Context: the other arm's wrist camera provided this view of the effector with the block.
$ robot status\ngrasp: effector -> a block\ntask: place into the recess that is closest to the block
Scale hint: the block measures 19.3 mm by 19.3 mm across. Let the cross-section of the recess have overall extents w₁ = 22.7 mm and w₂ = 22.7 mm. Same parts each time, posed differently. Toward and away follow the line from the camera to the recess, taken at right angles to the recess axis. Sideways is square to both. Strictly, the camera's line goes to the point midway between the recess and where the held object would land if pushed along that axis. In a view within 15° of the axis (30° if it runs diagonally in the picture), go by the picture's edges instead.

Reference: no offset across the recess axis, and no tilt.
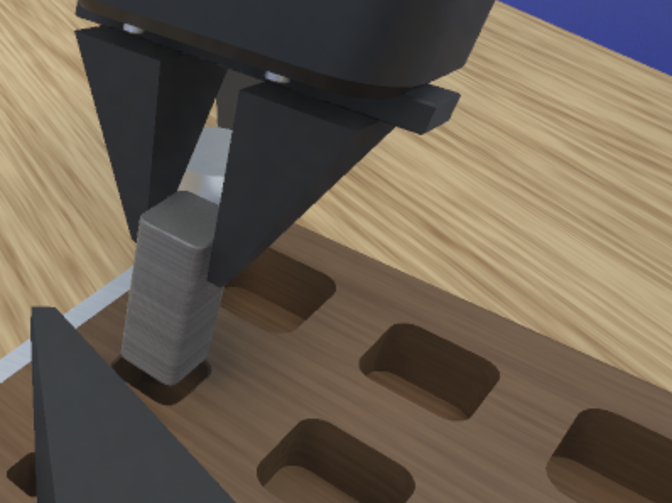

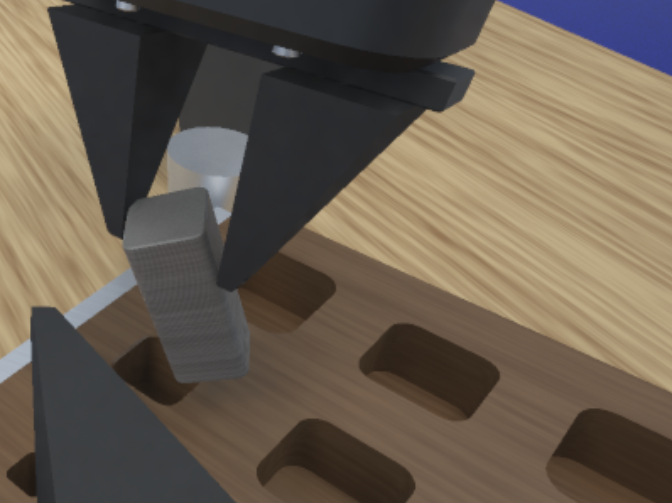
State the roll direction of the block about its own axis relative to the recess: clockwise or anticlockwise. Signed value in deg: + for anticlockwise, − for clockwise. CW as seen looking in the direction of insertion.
+32
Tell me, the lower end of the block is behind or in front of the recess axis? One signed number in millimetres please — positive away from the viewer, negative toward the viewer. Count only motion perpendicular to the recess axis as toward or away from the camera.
-6.5

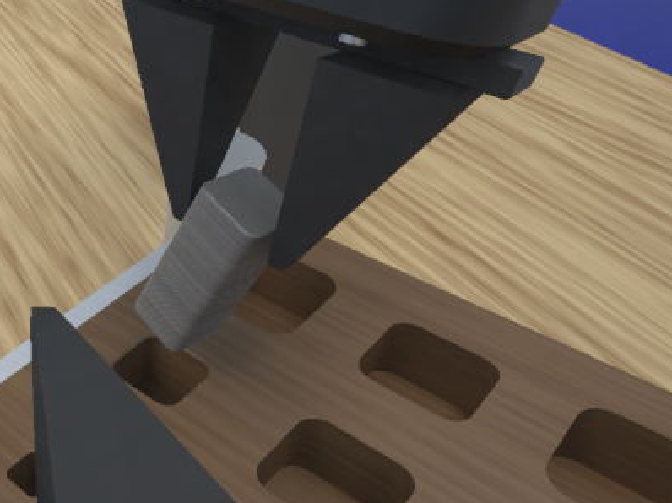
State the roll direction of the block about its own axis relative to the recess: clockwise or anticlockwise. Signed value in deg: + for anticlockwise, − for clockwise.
-10
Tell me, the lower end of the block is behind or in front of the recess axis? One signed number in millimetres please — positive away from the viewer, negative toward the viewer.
+6.5

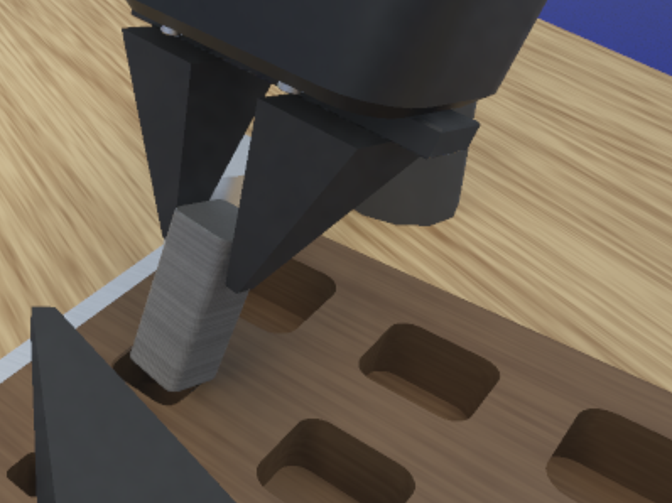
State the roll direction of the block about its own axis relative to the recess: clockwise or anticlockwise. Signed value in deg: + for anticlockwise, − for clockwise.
-12
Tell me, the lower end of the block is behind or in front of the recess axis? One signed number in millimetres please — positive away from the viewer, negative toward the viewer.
-1.5
